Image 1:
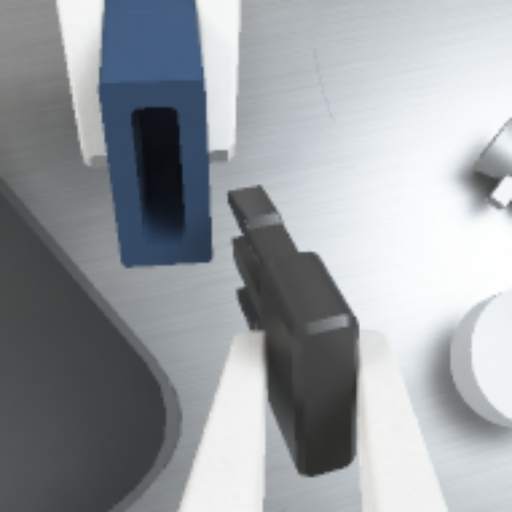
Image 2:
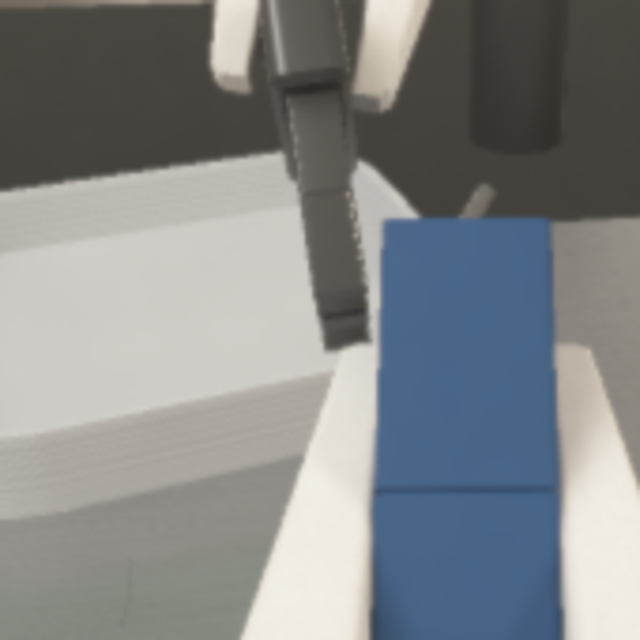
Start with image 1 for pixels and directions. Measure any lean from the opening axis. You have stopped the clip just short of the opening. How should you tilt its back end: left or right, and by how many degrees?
Left, 10°
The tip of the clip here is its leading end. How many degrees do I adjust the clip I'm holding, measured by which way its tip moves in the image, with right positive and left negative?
10°
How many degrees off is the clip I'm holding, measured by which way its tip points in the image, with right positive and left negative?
-10°
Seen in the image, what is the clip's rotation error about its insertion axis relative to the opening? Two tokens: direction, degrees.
anticlockwise 3
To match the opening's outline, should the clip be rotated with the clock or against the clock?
with
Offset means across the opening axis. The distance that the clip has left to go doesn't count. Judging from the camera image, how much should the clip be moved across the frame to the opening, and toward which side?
12.6 mm toward the left
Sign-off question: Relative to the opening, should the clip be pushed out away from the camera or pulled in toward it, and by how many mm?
In toward the camera, 12.7 mm
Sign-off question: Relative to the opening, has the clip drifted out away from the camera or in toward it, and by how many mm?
Out away from the camera, 12.7 mm
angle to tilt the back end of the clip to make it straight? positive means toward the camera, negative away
-3°
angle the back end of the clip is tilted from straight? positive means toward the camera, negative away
+3°
